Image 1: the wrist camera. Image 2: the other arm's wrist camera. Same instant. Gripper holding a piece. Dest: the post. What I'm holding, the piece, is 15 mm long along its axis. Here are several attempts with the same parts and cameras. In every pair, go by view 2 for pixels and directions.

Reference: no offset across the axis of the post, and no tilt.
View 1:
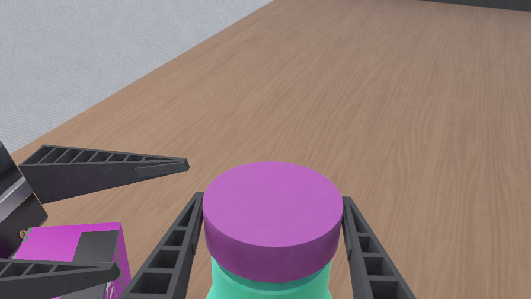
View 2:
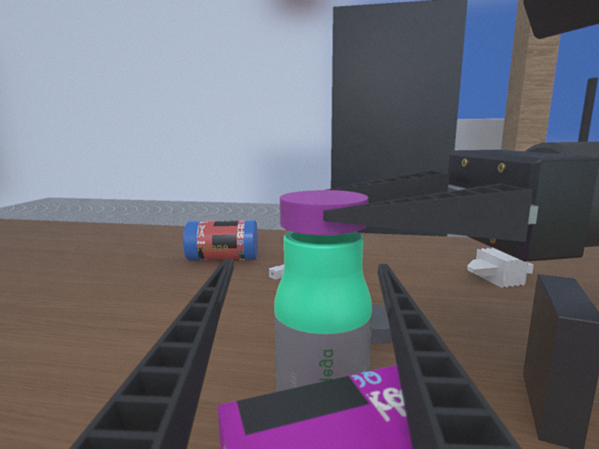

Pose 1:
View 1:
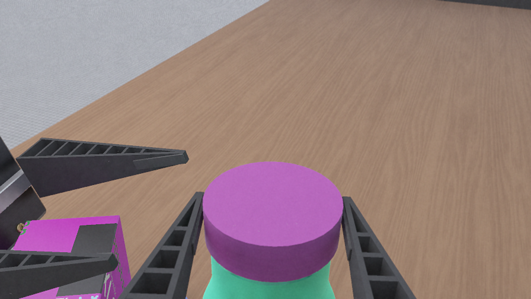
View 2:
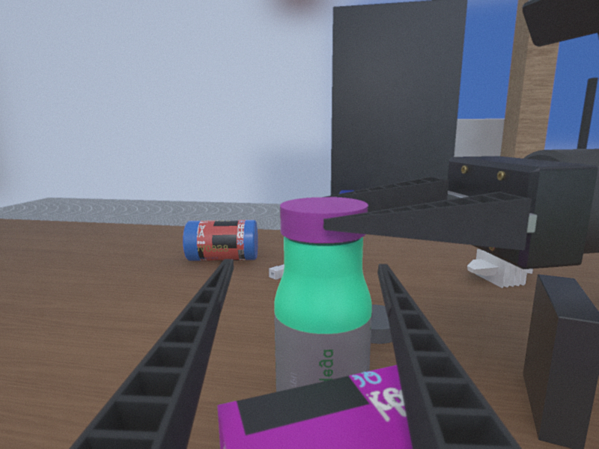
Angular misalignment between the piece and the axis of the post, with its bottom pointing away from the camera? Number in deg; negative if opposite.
0

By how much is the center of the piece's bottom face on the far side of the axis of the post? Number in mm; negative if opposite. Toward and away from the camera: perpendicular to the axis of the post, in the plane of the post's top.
0
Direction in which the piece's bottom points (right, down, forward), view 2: [0.01, 0.97, 0.24]
